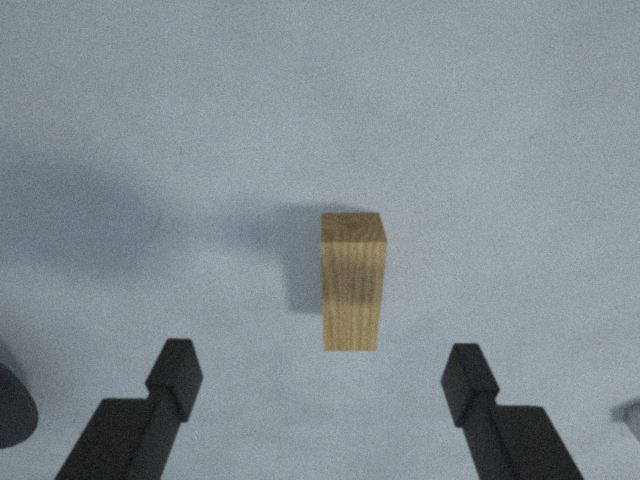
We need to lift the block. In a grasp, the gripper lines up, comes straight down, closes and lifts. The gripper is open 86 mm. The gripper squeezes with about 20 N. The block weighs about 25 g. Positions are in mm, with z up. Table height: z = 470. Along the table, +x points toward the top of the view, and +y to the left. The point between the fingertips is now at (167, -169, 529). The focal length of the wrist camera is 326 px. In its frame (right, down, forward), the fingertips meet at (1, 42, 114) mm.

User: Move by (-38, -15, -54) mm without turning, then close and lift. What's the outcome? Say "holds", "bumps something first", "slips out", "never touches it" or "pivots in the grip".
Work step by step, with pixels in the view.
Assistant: Open fingertips: (272, 319) and (428, 322)
Their height above the table: 5 mm
Way in: clear.
The fingers overlap it by 20 mm from their tips.
Width at the pads: 26 mm
Once gripped, the pads press on it head-on.
Weight: about 25 g
Center of mass: (349, 285), 30 mm horizontally from the middle of where it's gripped
The pads can hold that.
Answer: holds
